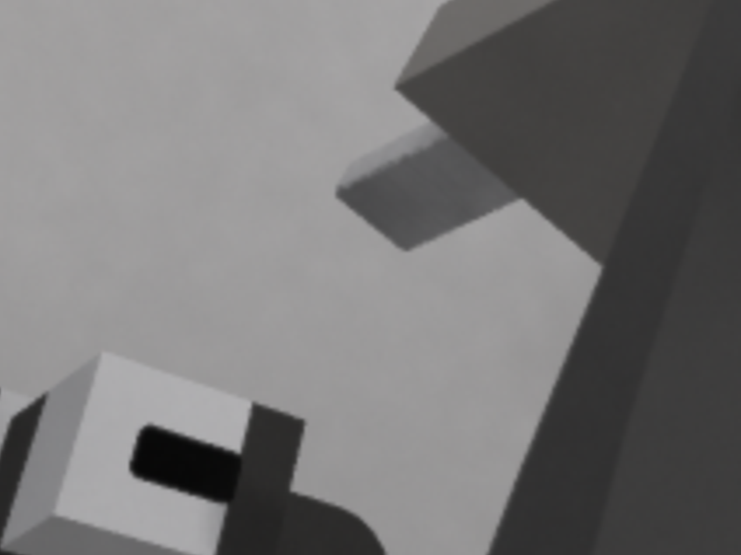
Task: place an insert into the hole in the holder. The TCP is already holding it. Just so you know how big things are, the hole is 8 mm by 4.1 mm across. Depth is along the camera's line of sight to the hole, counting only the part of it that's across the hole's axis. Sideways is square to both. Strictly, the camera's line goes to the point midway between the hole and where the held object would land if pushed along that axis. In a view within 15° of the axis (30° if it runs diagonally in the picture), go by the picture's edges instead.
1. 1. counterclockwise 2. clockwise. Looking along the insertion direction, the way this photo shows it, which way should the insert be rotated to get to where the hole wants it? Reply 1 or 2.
1

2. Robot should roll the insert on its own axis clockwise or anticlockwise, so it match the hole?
anticlockwise

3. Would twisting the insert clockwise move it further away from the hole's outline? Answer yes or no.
Yes

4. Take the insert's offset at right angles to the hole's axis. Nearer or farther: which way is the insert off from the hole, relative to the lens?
Farther

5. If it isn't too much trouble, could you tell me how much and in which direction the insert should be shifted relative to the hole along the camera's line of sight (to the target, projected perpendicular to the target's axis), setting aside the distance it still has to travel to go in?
10.6 mm toward the camera

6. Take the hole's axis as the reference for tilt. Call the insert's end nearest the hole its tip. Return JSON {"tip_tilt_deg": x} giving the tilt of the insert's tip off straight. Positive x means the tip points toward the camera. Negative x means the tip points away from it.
{"tip_tilt_deg": 3.3}

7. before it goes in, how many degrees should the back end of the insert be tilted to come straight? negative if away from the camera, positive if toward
+3.3°

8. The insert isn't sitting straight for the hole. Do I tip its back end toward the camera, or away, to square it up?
Toward

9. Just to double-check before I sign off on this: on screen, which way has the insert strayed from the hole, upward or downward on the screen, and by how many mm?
Upward, 7.8 mm

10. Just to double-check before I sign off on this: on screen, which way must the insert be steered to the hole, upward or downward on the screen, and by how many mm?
Downward, 7.8 mm

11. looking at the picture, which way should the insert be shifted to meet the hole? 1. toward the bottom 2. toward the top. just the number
1

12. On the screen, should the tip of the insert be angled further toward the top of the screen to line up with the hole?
No
